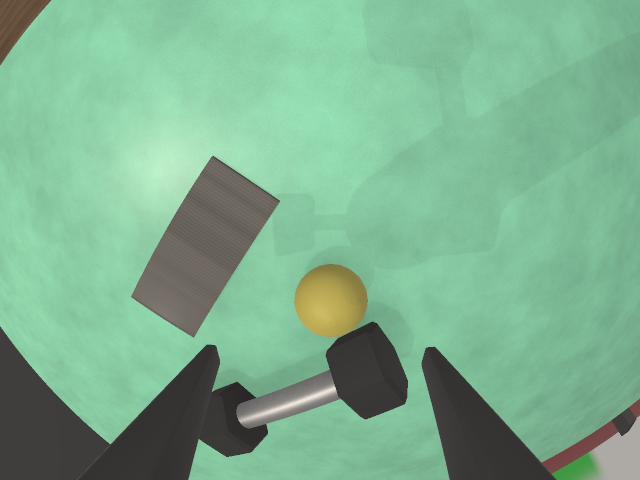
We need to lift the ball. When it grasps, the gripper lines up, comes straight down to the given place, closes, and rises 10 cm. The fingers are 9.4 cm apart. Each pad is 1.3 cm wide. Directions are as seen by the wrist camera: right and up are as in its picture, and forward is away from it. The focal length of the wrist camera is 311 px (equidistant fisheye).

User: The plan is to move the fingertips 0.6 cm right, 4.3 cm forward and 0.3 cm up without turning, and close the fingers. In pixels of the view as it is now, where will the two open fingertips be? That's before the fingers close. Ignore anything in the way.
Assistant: (249, 323) and (410, 324)

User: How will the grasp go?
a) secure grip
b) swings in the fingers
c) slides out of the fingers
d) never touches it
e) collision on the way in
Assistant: c
